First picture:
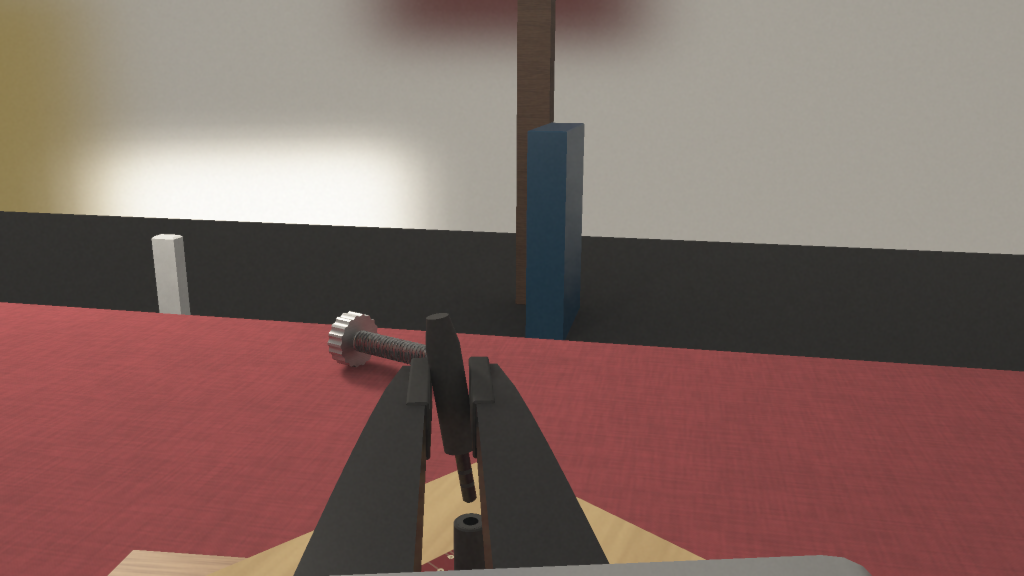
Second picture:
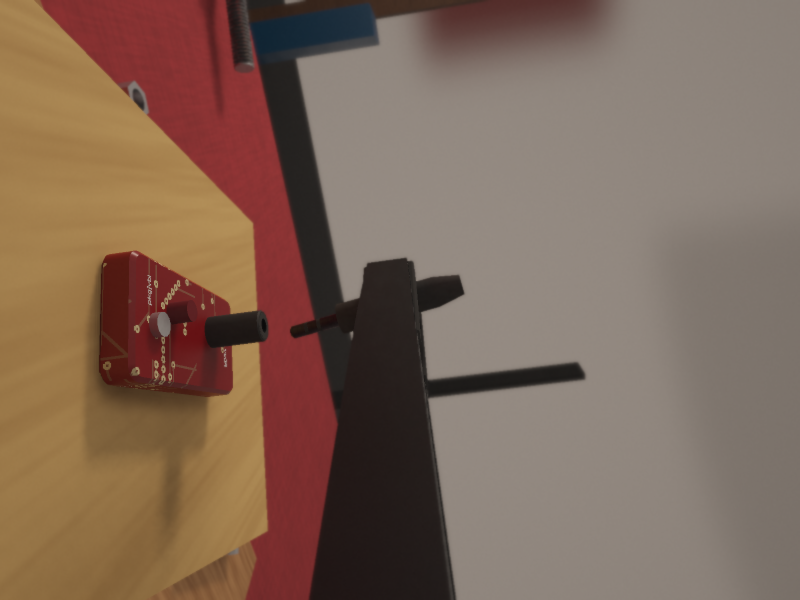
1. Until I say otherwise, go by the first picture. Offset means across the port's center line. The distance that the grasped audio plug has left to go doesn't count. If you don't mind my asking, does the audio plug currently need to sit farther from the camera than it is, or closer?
farther
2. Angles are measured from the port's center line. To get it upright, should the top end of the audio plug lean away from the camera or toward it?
toward
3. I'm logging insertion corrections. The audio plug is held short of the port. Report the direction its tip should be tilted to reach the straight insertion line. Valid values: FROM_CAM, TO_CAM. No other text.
FROM_CAM
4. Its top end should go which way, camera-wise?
Toward the camera.
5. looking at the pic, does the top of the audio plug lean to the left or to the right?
left
